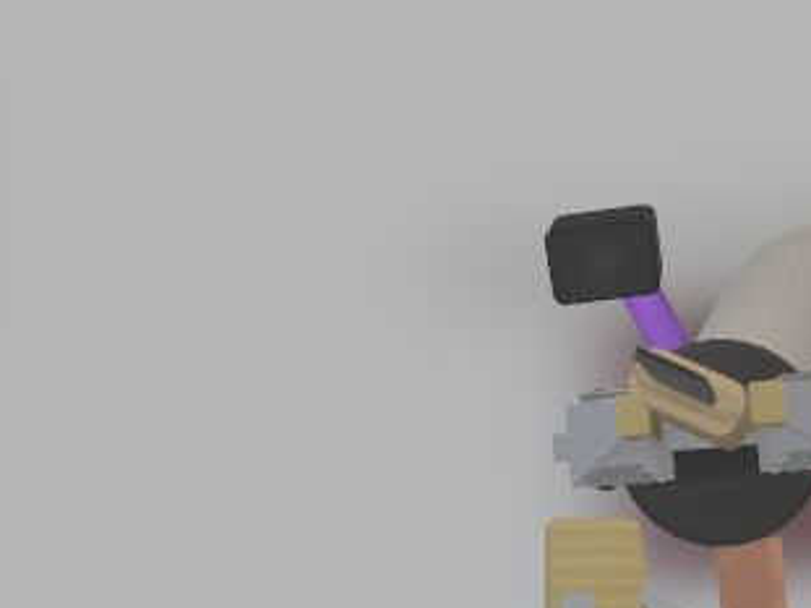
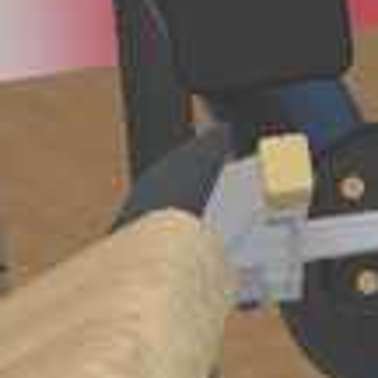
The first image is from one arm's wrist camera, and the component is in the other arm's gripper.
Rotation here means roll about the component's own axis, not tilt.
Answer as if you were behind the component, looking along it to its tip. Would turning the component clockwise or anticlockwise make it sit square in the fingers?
Clockwise
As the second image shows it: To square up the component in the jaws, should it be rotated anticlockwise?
No
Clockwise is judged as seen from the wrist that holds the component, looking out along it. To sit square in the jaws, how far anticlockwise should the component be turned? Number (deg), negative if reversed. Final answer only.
-30
